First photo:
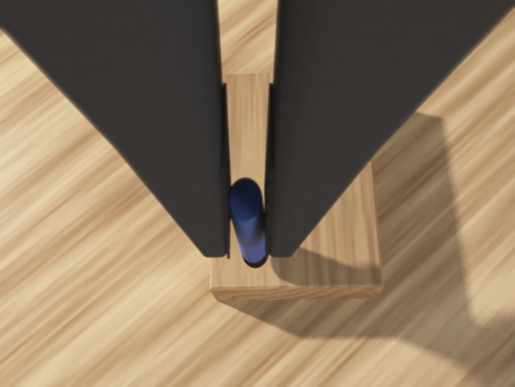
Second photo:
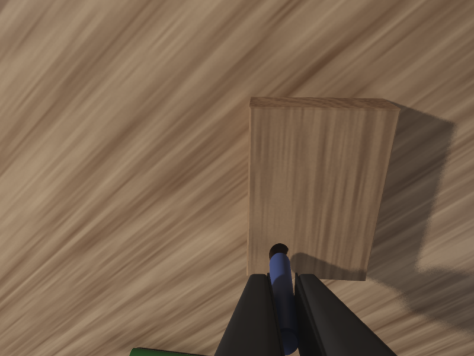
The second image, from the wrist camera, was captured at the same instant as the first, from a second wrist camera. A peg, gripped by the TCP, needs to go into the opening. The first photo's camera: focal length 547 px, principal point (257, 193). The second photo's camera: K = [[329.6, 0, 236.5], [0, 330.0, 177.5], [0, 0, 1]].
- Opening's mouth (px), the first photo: (255, 248)
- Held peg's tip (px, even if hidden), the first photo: (253, 243)
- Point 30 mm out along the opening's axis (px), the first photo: (246, 209)
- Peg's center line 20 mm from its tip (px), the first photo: (248, 218)
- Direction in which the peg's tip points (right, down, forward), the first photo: [0.05, 0.36, 0.93]
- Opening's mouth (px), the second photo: (279, 255)
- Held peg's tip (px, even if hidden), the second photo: (279, 263)
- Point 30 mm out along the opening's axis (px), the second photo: (284, 325)
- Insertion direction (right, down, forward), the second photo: [0.07, -0.41, 0.91]
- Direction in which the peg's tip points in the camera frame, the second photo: [0.07, -0.41, 0.91]
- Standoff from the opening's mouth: 0.44 cm
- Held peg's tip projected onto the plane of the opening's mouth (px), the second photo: (279, 255)
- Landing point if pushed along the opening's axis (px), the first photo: (254, 248)
